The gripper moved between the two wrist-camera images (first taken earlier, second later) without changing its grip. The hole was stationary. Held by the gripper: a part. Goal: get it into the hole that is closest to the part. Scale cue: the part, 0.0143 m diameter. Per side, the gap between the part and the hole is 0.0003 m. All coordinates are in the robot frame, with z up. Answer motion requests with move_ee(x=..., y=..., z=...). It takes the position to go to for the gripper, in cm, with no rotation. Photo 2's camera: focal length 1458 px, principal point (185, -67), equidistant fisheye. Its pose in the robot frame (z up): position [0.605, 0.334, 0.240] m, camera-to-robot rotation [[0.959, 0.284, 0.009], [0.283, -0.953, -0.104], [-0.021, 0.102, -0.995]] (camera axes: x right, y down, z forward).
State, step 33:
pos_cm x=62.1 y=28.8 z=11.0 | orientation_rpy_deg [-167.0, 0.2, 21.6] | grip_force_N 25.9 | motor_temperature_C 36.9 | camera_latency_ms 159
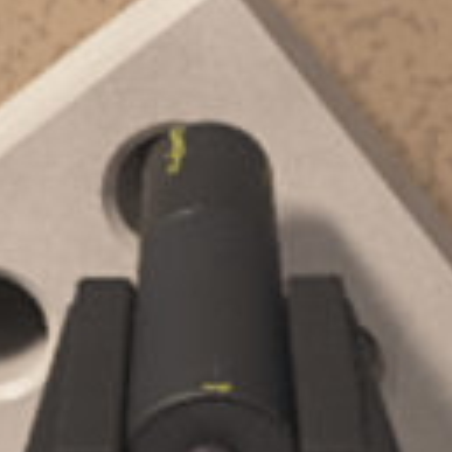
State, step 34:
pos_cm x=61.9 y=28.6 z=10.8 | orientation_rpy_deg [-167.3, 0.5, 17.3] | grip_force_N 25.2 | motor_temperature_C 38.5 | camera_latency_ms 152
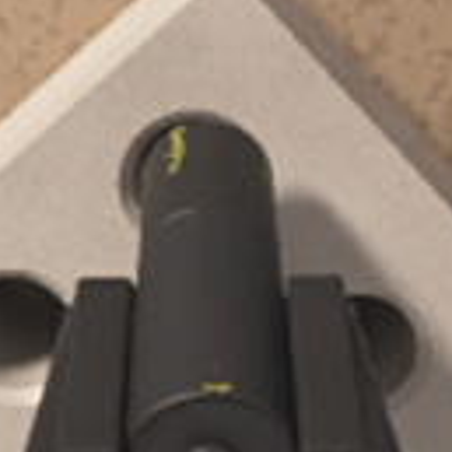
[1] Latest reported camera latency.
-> 152 ms
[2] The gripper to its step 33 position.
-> move_ee(x=62.1, y=28.8, z=11.0)
